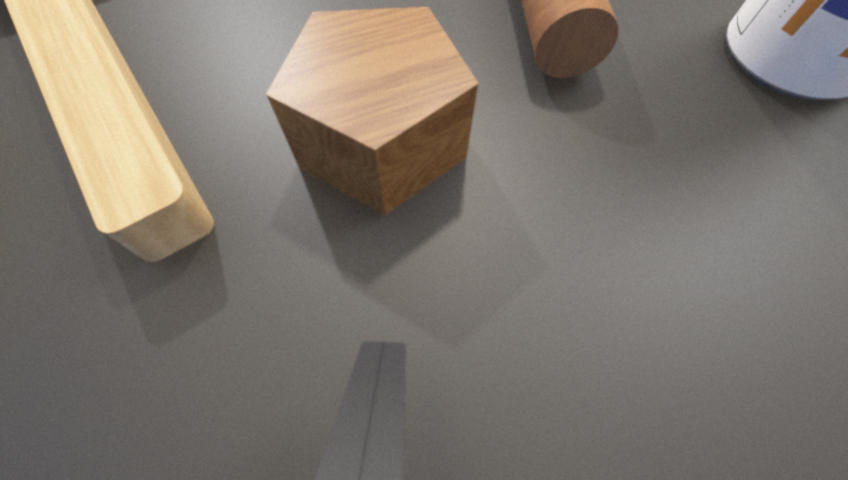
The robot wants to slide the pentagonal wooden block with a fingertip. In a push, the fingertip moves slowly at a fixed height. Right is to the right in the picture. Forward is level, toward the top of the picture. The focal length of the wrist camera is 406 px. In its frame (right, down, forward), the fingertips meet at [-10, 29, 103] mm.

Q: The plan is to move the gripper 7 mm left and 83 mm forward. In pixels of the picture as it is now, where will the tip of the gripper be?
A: [375, 110]

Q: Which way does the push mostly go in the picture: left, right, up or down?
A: up

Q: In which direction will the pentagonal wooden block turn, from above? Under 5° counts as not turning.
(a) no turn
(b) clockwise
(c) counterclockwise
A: a

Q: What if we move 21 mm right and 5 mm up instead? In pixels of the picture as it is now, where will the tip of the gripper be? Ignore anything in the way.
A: [468, 351]

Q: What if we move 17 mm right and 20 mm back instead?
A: [454, 444]

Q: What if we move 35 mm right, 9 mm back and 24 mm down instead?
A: [508, 403]

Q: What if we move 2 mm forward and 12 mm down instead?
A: [388, 356]

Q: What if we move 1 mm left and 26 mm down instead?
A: [386, 371]

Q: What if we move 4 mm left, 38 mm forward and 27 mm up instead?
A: [365, 167]
